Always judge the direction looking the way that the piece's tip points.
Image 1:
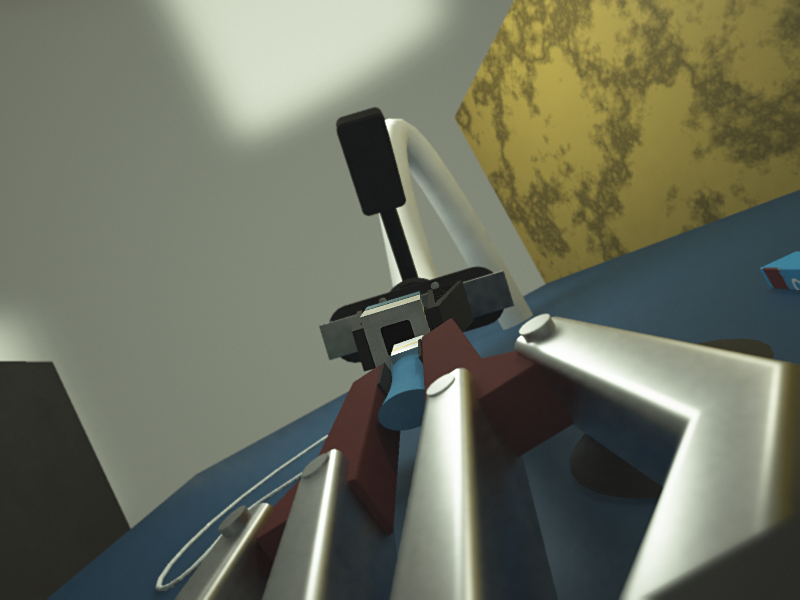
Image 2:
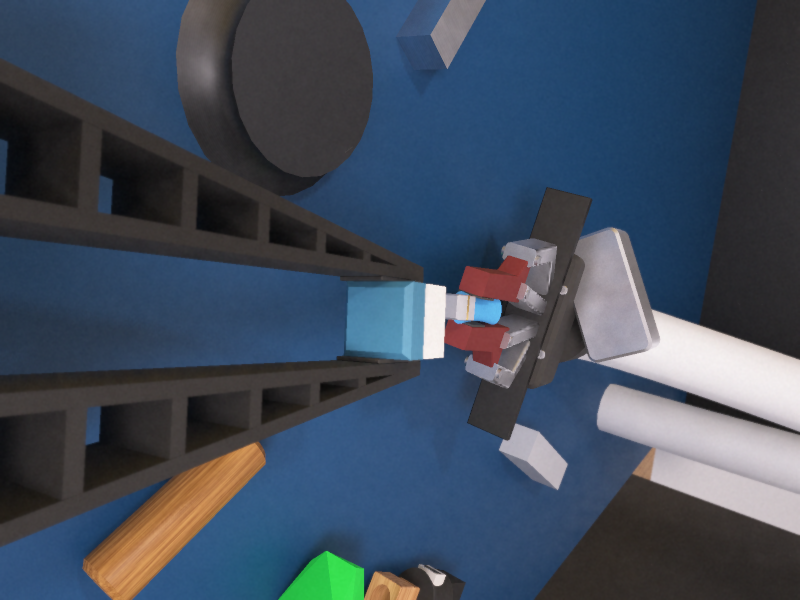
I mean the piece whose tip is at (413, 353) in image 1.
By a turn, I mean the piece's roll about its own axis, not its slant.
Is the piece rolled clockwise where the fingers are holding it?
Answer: Yes
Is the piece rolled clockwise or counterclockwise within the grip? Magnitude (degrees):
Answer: Clockwise, 14 degrees
